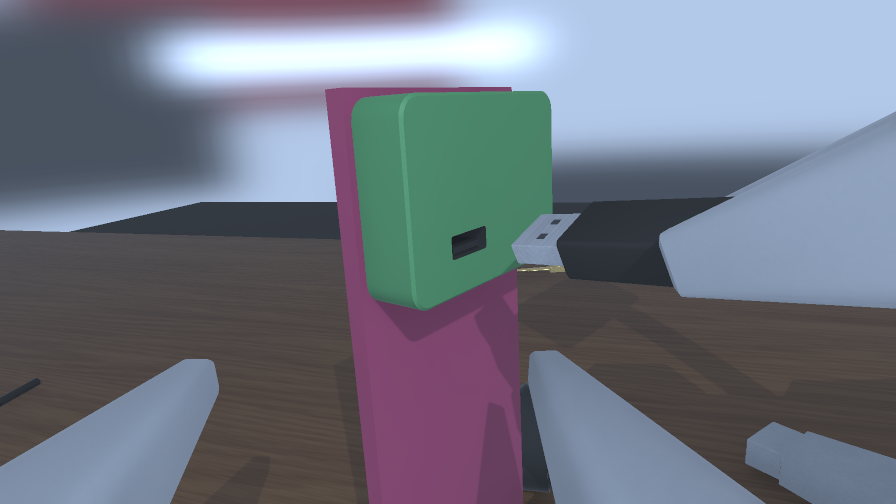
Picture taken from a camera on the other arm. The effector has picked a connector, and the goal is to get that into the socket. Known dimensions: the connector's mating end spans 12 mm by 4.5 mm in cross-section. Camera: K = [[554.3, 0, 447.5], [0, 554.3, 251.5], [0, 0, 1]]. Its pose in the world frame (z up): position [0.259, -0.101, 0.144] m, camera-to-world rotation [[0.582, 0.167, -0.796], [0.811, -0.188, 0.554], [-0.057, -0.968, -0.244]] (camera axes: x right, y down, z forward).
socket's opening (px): (469, 242)
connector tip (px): (529, 238)
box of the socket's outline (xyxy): [451, 225, 486, 260]
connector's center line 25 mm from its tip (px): (645, 240)
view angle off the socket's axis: 55 deg
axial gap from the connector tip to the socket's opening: 13.1 mm
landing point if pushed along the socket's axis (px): (477, 232)
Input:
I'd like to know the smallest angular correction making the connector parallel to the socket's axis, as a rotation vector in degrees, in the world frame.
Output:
[-2, 6, 7]
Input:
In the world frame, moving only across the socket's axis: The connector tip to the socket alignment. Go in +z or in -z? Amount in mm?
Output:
-z, 1.6 mm
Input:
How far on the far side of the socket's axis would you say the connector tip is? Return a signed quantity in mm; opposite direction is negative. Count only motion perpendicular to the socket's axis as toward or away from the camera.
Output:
2.4
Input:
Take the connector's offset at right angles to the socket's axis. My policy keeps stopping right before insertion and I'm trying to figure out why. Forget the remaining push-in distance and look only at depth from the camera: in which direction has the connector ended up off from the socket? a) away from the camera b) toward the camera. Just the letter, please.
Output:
a
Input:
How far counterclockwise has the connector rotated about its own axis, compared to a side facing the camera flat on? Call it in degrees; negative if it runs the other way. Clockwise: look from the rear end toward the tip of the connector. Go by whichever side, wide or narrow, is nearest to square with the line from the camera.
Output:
34
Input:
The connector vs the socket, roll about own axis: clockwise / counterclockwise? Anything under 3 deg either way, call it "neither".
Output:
counterclockwise
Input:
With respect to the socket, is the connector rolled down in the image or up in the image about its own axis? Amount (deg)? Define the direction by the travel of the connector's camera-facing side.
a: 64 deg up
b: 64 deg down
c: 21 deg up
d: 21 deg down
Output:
d
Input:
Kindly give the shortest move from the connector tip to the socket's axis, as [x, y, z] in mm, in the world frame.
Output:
[0.8, -2.8, -1.6]
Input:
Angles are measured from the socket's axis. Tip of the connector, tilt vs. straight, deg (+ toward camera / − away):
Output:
-8°
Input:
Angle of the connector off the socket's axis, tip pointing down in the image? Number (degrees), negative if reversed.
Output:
4
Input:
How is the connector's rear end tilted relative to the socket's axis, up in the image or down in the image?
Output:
up
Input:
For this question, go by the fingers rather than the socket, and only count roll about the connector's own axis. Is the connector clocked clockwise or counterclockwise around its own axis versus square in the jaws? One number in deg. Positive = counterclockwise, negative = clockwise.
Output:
21
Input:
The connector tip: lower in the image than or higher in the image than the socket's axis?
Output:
higher
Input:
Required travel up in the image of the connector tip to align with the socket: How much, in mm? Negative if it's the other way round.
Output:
-2.3
